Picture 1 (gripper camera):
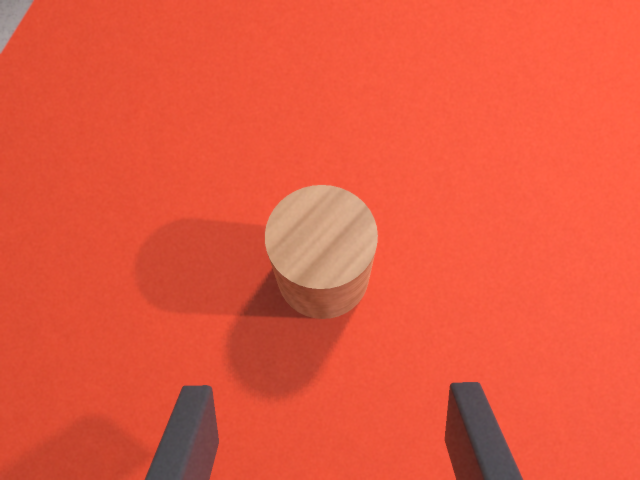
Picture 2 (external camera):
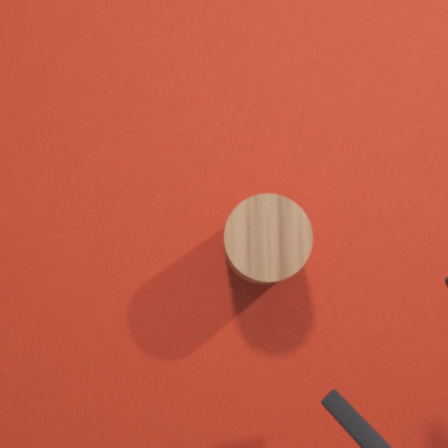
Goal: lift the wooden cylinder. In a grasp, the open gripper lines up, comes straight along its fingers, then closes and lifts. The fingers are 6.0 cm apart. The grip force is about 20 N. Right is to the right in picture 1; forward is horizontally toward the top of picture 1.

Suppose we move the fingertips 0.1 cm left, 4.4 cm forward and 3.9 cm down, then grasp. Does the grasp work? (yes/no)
no
